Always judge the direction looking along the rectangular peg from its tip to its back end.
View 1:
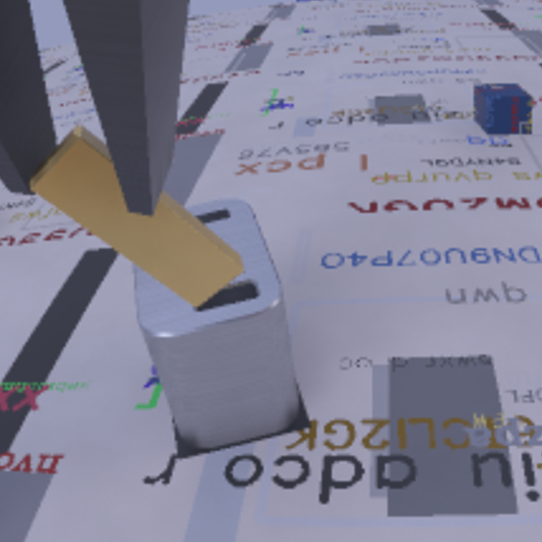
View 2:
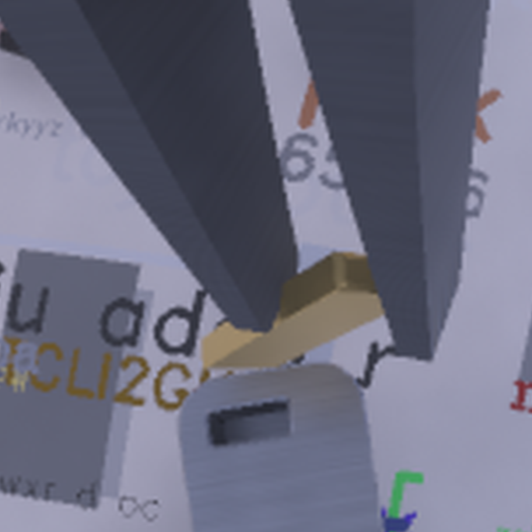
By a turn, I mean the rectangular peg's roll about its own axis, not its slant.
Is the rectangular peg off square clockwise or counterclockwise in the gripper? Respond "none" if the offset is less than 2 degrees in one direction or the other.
Clockwise

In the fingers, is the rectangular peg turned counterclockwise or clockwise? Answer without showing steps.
Clockwise
